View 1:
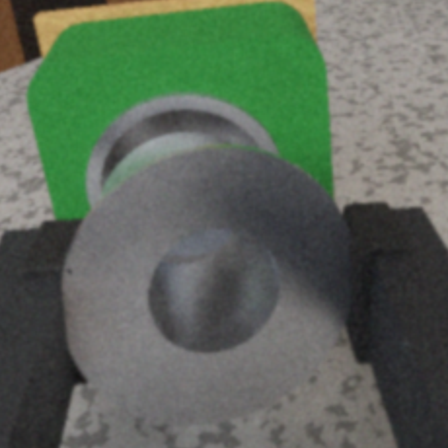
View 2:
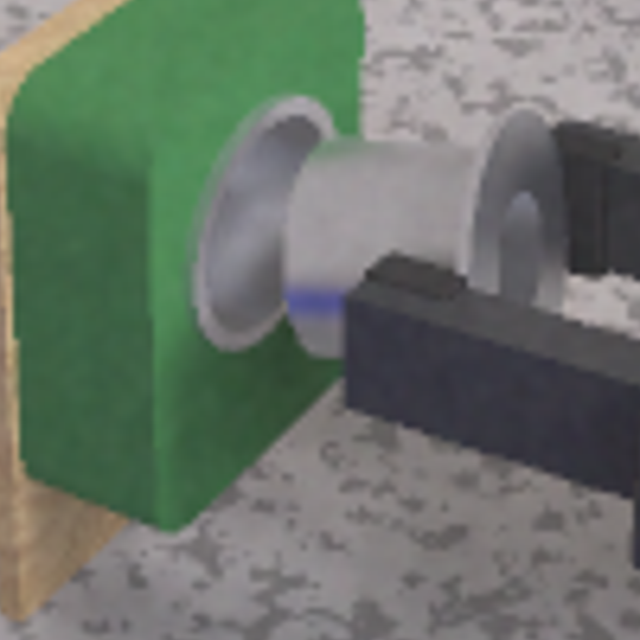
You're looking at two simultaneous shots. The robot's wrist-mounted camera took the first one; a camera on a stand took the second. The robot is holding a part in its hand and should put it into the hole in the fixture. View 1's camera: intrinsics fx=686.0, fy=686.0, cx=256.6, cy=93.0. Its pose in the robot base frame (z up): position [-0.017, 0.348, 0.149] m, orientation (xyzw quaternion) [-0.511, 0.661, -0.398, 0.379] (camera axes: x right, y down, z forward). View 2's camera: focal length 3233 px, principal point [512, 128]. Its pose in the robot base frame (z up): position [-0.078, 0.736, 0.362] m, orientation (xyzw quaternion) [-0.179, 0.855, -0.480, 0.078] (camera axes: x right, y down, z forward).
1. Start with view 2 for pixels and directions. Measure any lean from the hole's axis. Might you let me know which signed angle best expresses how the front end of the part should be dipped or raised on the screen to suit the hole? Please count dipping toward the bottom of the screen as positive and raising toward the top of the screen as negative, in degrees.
-14°
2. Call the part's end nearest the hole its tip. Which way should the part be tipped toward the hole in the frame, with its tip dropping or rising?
rising
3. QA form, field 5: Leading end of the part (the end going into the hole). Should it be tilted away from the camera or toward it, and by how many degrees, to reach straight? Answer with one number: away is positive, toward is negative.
2°
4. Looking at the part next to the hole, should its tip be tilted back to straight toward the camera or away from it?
Its tip should be tilted back away from the camera.
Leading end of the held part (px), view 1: [185, 215]
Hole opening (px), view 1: [186, 186]
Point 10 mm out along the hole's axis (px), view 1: [185, 211]
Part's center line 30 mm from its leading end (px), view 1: [212, 284]
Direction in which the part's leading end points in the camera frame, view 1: [-0.25, -0.20, 0.95]
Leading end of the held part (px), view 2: [327, 246]
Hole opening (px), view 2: [269, 224]
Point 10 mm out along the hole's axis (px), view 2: [321, 242]
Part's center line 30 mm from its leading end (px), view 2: [504, 257]
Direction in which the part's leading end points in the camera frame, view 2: [-0.94, -0.05, 0.33]
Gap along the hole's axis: 11.0 mm
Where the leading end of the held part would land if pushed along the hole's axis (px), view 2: [268, 226]
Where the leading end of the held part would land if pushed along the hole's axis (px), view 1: [186, 187]
